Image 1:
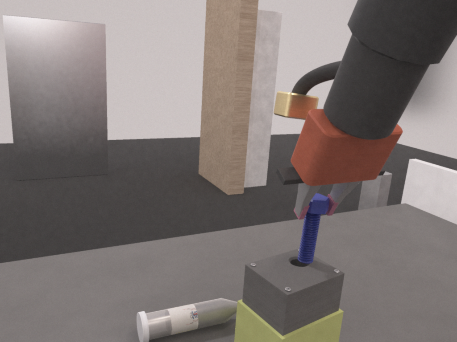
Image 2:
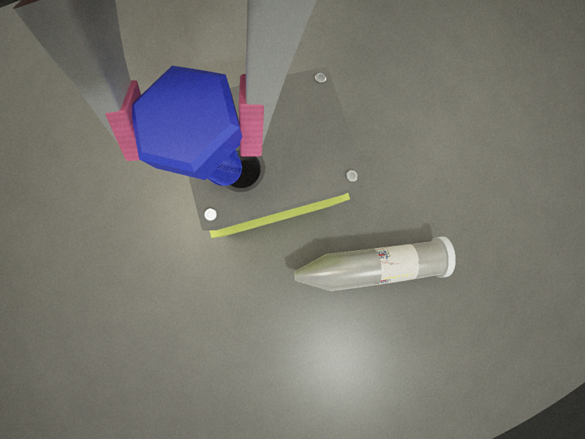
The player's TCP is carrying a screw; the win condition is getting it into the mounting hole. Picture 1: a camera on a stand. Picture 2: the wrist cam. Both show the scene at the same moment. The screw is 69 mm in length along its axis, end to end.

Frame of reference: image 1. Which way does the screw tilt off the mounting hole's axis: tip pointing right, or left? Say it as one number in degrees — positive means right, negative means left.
-2
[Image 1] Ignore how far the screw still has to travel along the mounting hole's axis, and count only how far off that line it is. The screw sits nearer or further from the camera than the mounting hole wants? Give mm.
Further, 4.2 mm.
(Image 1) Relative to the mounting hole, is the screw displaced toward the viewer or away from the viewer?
Away from the viewer
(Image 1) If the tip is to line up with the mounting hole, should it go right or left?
left
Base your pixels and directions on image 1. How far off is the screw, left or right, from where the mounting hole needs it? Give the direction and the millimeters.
5.9 mm right
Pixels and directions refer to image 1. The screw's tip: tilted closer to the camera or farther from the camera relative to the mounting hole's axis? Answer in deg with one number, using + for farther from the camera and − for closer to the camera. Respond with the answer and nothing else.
-1
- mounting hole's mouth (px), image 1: [299, 261]
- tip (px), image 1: [305, 260]
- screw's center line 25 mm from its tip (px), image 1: [309, 237]
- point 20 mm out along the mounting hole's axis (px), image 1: [301, 243]
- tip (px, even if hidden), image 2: [224, 168]
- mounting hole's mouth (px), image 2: [240, 168]
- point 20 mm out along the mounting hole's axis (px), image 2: [237, 157]
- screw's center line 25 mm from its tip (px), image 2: [213, 155]
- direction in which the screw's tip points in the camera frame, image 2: [-0.05, 0.04, 1.00]
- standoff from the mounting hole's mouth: 0.5 mm
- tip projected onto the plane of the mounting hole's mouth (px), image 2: [224, 168]
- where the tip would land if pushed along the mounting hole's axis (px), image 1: [305, 260]
